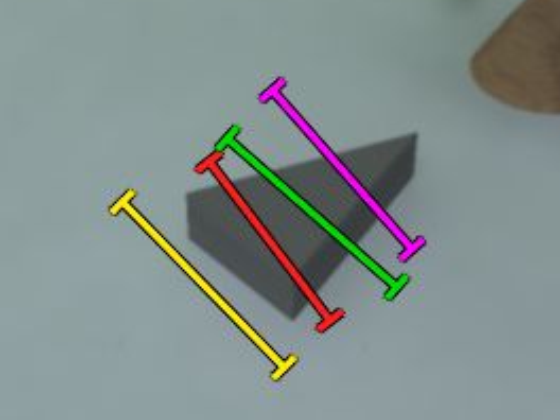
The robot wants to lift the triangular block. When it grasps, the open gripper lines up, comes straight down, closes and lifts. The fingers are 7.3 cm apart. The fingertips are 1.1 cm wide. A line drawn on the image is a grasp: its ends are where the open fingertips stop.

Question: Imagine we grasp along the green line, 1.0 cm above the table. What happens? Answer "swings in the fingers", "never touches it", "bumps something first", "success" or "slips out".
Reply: success
